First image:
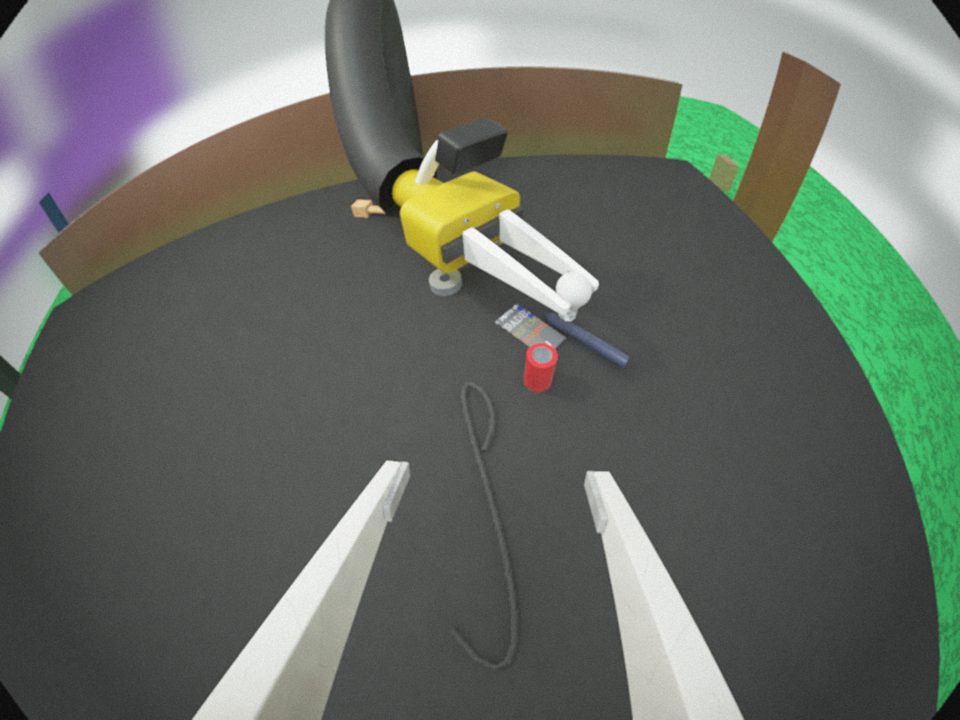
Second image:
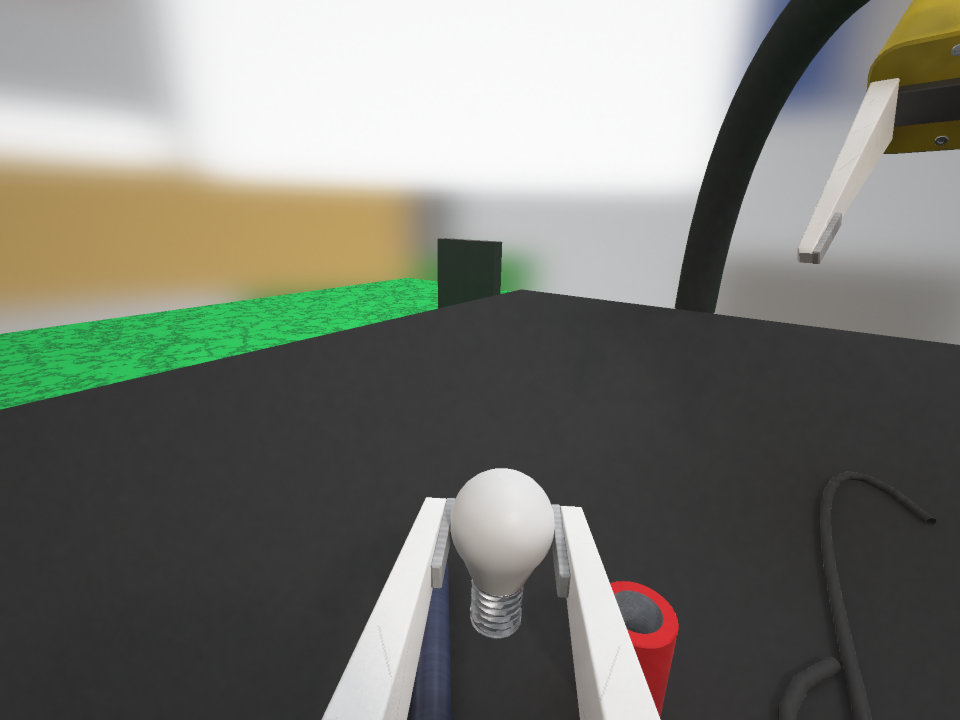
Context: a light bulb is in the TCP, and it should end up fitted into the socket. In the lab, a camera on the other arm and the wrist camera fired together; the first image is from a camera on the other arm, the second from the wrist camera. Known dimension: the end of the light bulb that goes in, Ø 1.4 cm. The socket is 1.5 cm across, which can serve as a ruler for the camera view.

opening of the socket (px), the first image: x=542, y=354
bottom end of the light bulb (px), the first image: x=567, y=314
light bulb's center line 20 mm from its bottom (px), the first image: x=571, y=298
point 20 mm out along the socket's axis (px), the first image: x=545, y=338
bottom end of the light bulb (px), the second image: x=495, y=618
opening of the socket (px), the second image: x=635, y=611
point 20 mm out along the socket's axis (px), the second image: x=644, y=554
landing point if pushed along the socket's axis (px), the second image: x=494, y=633
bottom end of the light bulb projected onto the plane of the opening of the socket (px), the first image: x=566, y=318
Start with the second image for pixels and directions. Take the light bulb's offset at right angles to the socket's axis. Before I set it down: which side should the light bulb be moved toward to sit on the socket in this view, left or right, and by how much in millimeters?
Right, 37.7 millimeters
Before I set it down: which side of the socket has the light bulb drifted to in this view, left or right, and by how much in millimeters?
Left, 37.7 millimeters
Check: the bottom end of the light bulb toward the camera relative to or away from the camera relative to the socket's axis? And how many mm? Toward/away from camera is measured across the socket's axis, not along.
18.6 mm toward
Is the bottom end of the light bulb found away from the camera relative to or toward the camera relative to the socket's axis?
toward
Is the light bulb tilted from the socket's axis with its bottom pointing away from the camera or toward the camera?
toward
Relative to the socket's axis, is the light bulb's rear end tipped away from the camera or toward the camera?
away
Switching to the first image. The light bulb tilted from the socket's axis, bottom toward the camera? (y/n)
no
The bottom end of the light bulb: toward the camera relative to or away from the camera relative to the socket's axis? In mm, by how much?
40.1 mm away
